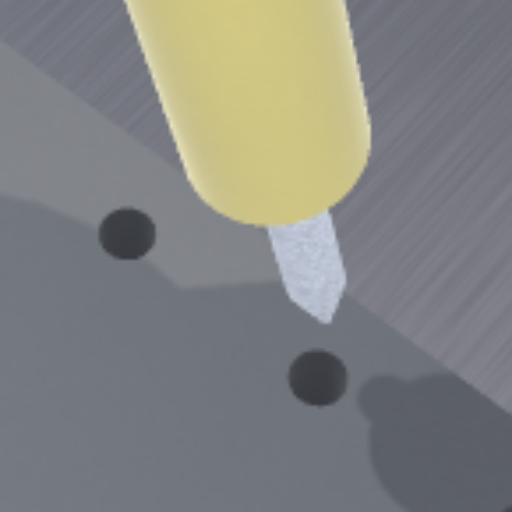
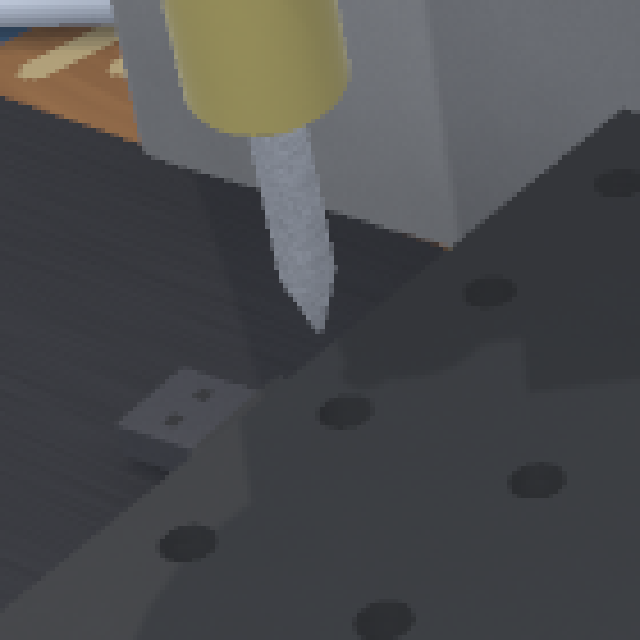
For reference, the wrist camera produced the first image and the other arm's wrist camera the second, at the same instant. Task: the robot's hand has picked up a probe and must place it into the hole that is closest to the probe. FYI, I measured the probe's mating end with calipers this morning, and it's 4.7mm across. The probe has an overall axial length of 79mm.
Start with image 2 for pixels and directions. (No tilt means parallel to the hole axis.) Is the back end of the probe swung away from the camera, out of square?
No
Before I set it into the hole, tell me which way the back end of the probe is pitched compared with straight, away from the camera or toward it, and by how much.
Toward the camera by 12°
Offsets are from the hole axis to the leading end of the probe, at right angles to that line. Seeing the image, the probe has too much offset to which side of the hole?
The left
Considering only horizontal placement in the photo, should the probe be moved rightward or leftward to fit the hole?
It should be moved rightward.
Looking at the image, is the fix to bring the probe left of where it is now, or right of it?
The fix is to bring it right.
